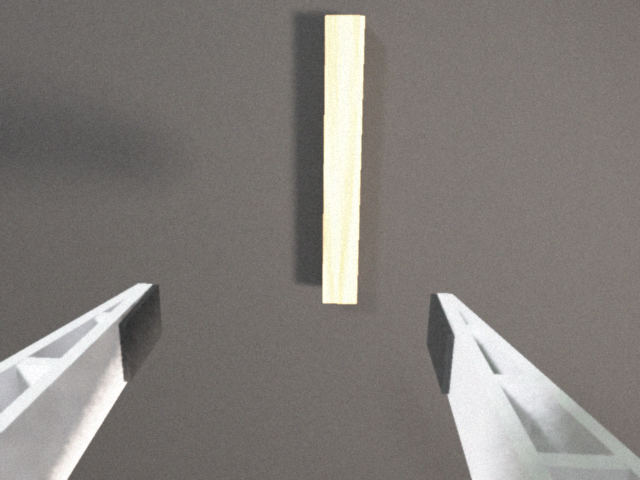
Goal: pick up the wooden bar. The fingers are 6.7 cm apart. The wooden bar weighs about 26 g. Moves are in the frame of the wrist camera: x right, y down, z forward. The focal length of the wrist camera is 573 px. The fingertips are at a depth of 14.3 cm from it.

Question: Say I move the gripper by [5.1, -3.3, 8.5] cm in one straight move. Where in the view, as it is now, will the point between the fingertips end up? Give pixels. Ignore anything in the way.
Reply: [430, 202]

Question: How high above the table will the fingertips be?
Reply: 5.0 cm

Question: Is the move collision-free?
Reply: Yes

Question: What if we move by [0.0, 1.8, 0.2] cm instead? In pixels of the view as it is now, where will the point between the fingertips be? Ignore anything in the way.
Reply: [294, 384]
